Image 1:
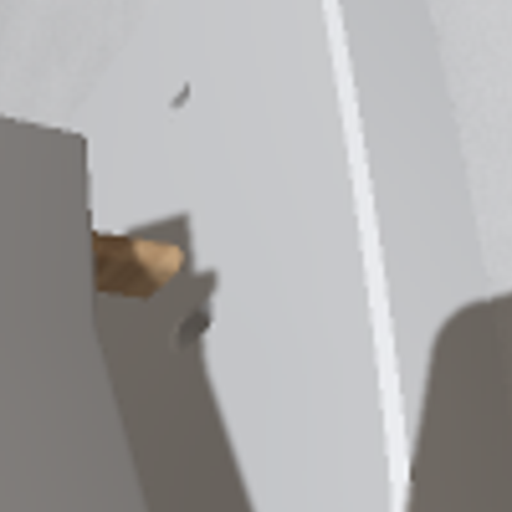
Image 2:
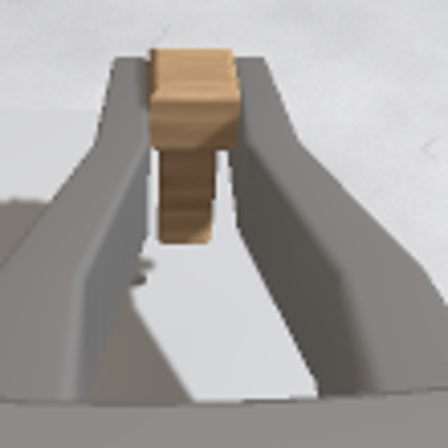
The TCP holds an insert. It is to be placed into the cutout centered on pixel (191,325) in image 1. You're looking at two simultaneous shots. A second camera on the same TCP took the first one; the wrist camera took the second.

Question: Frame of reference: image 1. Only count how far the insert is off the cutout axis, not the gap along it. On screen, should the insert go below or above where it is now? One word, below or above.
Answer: below
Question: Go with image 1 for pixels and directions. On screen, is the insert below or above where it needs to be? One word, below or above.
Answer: above
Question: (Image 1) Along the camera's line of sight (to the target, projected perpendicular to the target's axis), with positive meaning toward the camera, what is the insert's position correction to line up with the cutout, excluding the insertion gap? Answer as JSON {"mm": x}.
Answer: {"mm": -8.9}
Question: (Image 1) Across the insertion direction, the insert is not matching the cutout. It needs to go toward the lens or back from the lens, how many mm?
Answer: Back from the lens, 8.9 mm.
